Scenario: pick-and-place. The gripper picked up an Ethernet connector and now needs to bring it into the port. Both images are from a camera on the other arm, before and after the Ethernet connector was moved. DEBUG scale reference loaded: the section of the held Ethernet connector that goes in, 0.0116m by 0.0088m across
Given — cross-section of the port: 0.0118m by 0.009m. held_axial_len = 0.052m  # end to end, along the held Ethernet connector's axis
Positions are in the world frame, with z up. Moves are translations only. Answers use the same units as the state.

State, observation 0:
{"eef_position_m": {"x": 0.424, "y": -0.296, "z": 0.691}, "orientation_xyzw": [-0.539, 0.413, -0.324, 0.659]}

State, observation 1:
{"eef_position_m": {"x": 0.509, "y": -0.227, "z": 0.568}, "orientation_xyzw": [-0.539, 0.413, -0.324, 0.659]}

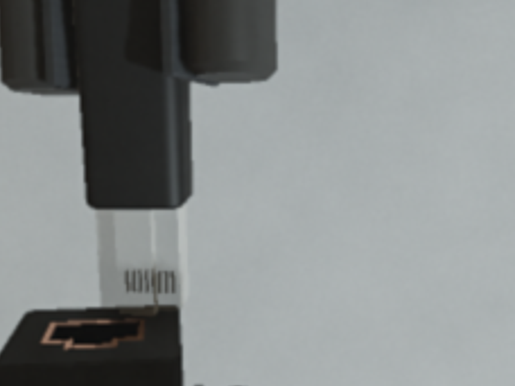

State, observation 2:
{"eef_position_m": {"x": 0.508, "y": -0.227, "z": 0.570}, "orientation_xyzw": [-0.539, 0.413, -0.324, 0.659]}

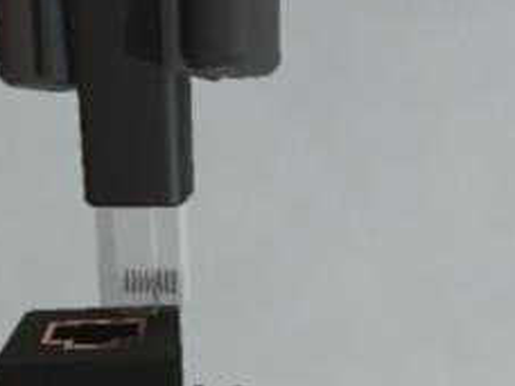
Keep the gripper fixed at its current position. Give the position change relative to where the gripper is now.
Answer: {"x": 0.000, "y": 0.000, "z": 0.000}
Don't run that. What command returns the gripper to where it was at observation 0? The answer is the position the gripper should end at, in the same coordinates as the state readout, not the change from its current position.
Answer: {"x": 0.424, "y": -0.296, "z": 0.691}
